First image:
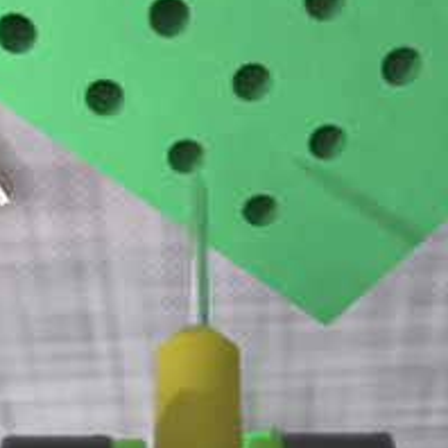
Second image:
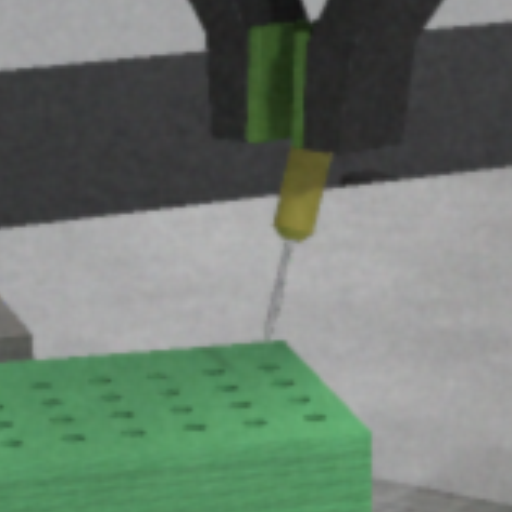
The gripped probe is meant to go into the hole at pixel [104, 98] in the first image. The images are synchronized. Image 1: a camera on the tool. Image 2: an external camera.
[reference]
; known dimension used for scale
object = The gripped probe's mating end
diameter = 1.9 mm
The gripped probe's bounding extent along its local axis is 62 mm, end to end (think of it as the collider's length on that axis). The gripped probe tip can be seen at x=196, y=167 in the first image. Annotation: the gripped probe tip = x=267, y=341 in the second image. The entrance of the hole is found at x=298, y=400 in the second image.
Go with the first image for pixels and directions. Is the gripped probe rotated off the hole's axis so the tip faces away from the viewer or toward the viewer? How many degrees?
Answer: toward, 22°
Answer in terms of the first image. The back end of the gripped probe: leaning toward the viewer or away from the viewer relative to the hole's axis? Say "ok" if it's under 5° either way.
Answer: away
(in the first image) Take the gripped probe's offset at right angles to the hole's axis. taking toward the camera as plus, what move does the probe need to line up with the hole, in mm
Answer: +2.6 mm
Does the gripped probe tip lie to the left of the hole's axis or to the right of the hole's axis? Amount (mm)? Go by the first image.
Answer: right, 9.3 mm
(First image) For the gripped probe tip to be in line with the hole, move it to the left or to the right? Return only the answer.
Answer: left
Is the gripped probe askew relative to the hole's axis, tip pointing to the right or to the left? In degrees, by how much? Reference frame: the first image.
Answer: left, 1°
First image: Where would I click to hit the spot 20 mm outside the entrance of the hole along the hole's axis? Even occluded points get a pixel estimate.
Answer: x=92, y=201
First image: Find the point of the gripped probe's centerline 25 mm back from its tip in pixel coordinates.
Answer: x=197, y=399
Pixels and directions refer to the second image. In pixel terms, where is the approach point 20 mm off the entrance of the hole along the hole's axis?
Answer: x=297, y=290
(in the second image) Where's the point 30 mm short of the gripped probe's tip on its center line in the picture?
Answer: x=304, y=178
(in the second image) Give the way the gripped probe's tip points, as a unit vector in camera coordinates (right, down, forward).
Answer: [-0.23, 0.97, -0.05]
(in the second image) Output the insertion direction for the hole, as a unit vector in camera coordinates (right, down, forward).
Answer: [0.02, 0.97, 0.25]
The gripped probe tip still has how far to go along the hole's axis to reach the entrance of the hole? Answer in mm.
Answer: 8.5 mm
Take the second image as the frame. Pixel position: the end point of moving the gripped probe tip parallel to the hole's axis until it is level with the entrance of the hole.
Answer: x=267, y=387
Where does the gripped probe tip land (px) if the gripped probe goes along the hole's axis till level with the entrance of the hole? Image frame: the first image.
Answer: x=195, y=126
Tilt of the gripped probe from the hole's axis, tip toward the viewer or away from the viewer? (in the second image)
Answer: toward
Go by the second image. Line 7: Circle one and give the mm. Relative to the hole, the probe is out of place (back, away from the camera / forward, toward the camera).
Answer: Back, away from the camera, 8.0 mm
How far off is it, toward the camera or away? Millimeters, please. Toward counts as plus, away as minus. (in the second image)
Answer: -8.0 mm
